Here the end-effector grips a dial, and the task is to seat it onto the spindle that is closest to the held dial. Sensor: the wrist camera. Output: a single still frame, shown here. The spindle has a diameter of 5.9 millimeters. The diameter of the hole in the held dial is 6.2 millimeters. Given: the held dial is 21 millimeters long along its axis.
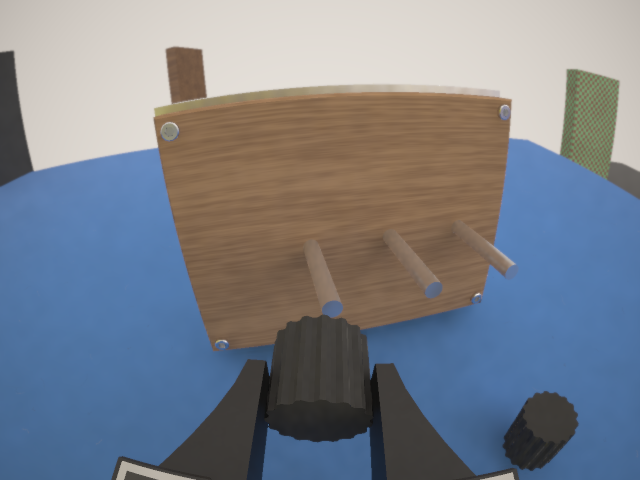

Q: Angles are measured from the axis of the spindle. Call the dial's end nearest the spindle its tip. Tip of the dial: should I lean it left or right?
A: Left.
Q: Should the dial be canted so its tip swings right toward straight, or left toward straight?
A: Left
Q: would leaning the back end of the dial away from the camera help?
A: no
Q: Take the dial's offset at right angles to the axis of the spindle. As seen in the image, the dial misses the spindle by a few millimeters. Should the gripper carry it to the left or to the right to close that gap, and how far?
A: To the right, 5.4 mm
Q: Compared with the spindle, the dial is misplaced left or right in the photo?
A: Left
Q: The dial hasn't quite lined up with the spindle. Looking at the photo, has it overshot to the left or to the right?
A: It has overshot to the left.
